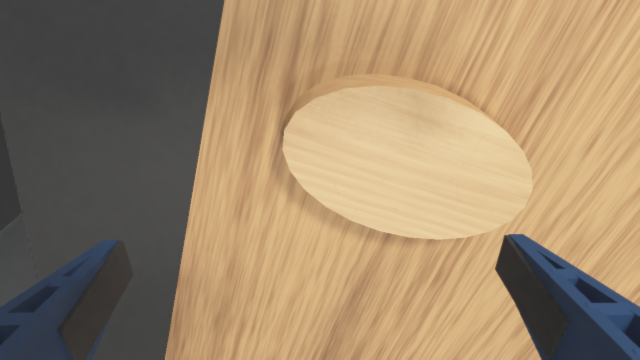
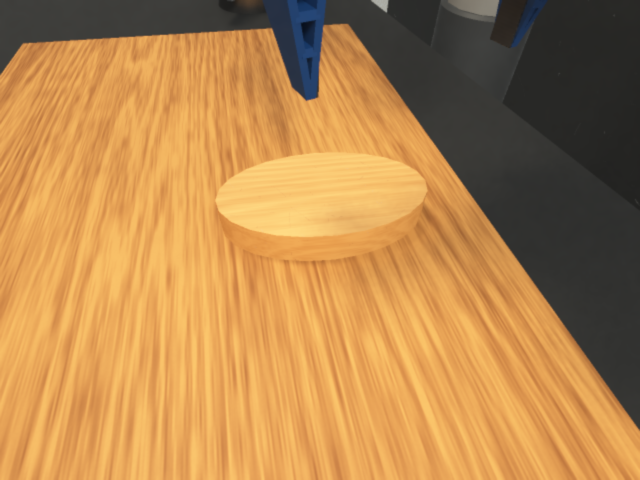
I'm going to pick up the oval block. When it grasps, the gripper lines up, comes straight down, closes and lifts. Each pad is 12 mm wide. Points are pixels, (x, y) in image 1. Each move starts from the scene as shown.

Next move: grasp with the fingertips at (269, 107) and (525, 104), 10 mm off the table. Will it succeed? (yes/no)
no

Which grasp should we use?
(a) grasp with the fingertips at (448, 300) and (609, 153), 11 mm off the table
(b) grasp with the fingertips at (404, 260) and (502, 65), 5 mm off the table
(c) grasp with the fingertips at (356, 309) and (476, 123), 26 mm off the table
(b)

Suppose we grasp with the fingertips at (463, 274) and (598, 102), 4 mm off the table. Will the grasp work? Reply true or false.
false
